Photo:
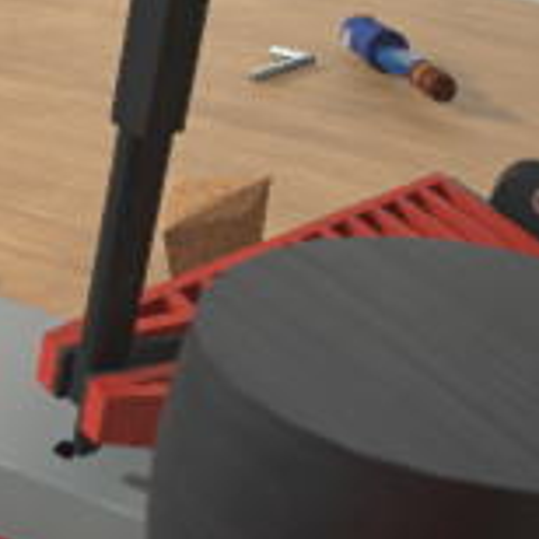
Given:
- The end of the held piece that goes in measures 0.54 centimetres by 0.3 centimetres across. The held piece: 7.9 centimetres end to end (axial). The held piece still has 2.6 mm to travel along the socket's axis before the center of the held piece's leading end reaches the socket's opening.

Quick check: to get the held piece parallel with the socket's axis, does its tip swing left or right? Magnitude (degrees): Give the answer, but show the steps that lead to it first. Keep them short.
Tip at (84, 452)
50 mm back along its center line: (141, 158)
If it were straight, that would be at (141, 158)
The difference has a component of 0.0 px left
At about 7.18 px/mm, that's 0.0 / 7.18 = 0.0 mm
Its rear end leans asin(0.0 / 50) = 0° that way
Answer: 0 degrees
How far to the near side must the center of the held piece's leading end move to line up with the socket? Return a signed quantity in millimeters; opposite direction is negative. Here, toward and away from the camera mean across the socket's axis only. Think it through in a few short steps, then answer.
Tip at (84, 452), socket at (67, 449)
Gap along the axis ≈ 2.6 mm
Pushed straight in, it lands at (82, 466)
Its miss has a component of 13.7 px to the near side
Scale that way ≈ 3.38 px/mm
Offset = 13.7 / 3.38 = 4.1 mm
Answer: -4.1
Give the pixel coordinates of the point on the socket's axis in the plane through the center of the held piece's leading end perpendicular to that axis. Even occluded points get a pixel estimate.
(69, 435)
